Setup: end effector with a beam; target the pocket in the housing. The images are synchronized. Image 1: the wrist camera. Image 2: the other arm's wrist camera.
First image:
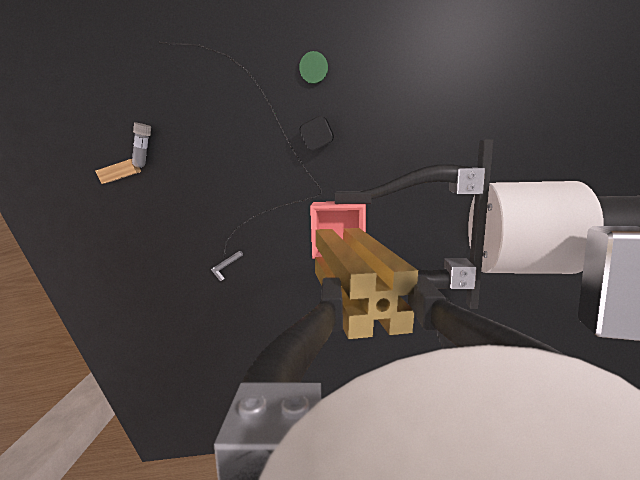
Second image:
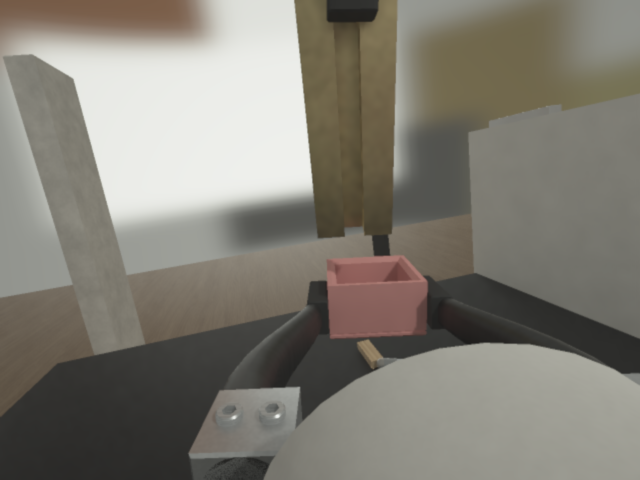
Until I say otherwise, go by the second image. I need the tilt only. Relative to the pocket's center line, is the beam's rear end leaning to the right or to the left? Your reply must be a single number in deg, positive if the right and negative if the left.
0.0
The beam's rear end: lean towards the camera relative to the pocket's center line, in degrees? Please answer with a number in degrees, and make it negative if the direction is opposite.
16.0
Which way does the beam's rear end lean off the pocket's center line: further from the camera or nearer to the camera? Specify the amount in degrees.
Nearer, 16.0°
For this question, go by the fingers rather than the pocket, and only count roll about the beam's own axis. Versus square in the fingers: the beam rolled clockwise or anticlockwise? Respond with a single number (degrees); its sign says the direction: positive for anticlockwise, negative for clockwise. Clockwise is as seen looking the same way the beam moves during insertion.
-2.5
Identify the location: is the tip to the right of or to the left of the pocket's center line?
Left
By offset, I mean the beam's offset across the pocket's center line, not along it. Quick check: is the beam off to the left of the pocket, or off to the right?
It's off to the left.
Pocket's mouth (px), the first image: [338, 232]
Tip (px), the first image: [337, 250]
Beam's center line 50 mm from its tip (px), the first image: [359, 277]
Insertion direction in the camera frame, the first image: [0.09, -0.24, 0.97]
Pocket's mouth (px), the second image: [370, 268]
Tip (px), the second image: [352, 220]
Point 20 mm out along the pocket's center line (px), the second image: [369, 225]
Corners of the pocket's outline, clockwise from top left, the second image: [334, 260], [397, 257], [414, 278], [336, 282]
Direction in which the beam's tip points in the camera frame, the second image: [0.08, 0.88, 0.47]
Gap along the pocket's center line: 22.8 mm
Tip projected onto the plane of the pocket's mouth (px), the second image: [354, 269]
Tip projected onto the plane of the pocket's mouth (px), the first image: [338, 242]
